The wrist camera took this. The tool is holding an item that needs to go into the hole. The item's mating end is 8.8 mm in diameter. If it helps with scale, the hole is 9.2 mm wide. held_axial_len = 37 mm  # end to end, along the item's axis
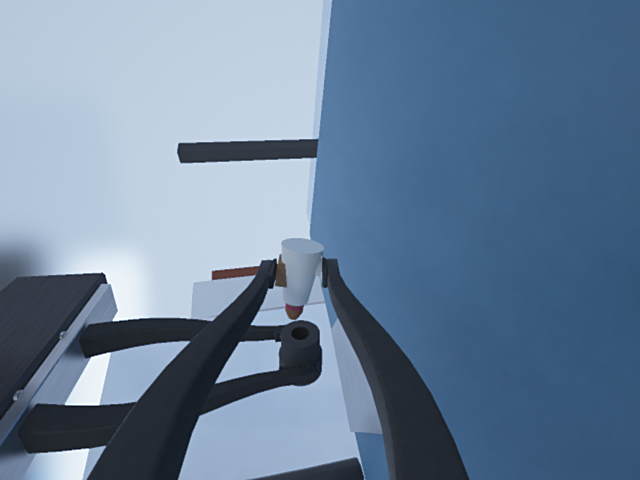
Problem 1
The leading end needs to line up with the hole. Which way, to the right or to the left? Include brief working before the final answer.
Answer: Leading end at (293, 317), hole at (300, 332)
Gap along the axis ≈ 13.5 mm
Pushed straight in, it lands at (293, 338)
Its miss has a component of 6.9 px to the left
Scale that way ≈ 1.97 px/mm
Offset = 6.9 / 1.97 = 3.5 mm
Answer: right
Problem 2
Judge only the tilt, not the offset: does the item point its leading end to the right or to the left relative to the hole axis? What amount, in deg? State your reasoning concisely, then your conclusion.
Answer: Leading end at (293, 317)
30 mm back along its center line: (300, 260)
If it were straight, that would be at (291, 263)
The difference has a component of 8.8 px to the right
At about 2.23 px/mm, that's 8.8 / 2.23 = 3.9 mm
Its back end leans asin(3.9 / 30) = 7° that way, so its leading end points to the left
Answer: left, 7°
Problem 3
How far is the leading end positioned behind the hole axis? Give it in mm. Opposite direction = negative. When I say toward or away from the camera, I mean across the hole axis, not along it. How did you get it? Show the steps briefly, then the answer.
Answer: Leading end at (293, 317), hole at (300, 332)
Gap along the axis ≈ 13.5 mm
Pushed straight in, it lands at (293, 338)
Its miss has a component of 5.3 px toward the viewer
Scale that way ≈ 1.37 px/mm
Offset = 5.3 / 1.37 = 3.9 mm
Answer: -3.9
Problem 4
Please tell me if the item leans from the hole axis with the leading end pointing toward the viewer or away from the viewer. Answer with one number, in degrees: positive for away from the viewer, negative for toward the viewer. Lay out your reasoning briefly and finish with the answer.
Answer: If it were straight, the item would be seen about 51° from end-on
It's seen about 57° from end-on
Its back end leans 57 - 51 = 6° away from the viewer, so its leading end points toward the viewer
Answer: -6
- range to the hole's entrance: 16.9 cm
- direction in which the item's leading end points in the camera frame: [-0.14, 0.94, 0.32]
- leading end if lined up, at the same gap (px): (300, 311)
